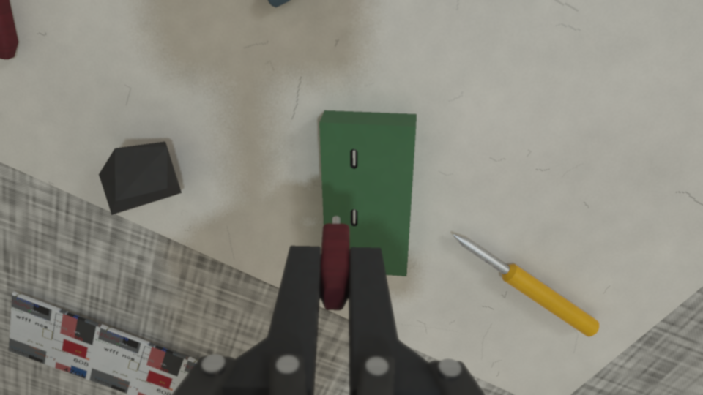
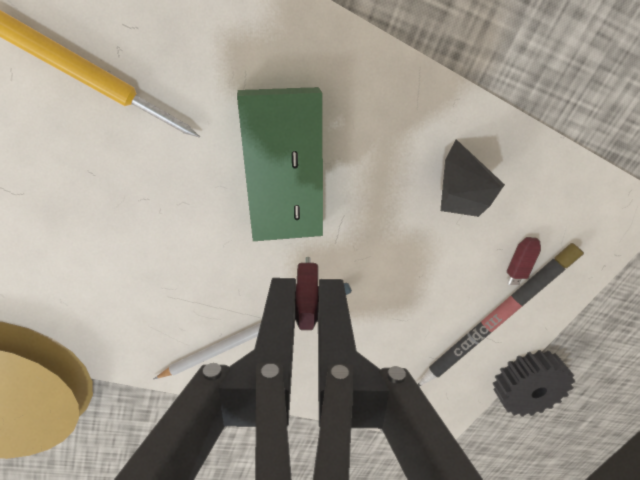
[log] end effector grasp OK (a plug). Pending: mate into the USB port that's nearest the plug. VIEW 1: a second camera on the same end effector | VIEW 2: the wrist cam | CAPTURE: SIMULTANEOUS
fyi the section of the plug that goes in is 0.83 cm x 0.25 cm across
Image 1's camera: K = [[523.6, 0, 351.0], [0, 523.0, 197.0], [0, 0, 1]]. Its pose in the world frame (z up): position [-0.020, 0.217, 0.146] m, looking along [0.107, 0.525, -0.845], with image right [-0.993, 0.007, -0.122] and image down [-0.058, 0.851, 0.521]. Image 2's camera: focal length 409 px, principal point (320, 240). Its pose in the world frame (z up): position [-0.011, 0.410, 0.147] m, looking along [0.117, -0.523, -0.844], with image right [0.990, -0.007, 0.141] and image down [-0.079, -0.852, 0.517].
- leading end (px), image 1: (336, 226)
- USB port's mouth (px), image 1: (353, 159)
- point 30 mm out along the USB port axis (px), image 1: (343, 198)
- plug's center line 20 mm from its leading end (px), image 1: (335, 265)
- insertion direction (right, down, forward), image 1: [0.12, -0.52, 0.84]
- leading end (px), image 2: (307, 264)
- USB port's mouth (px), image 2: (297, 212)
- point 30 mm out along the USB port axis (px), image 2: (303, 243)
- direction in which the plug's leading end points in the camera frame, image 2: [-0.01, -0.52, 0.85]
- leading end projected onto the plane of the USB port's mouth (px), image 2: (297, 212)
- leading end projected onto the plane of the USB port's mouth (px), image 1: (353, 159)
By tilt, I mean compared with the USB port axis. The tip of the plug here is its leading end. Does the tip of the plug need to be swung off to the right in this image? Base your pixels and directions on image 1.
Yes.
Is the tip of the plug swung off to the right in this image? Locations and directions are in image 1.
No.
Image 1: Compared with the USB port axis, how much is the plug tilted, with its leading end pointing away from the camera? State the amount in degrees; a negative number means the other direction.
2
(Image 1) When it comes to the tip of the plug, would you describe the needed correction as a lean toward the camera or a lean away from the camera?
Toward
